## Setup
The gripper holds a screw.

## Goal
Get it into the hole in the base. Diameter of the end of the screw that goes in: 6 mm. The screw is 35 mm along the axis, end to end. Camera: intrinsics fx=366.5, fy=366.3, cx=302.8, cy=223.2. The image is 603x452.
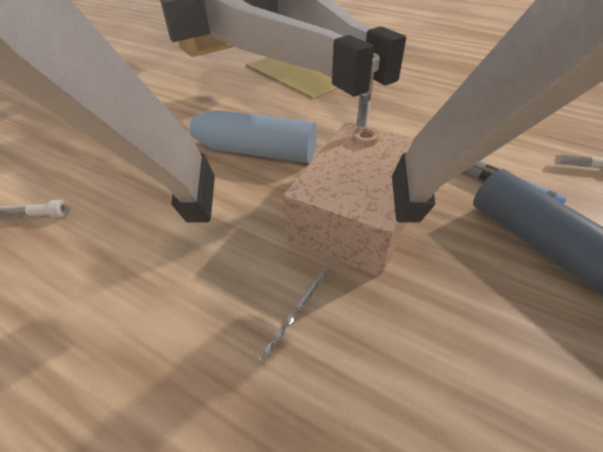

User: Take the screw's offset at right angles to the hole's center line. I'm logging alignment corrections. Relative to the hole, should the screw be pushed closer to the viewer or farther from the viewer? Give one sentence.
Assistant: It should be pushed closer to the viewer.
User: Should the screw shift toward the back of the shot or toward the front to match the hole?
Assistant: Toward the front
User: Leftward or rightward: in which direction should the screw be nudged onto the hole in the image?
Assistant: Rightward
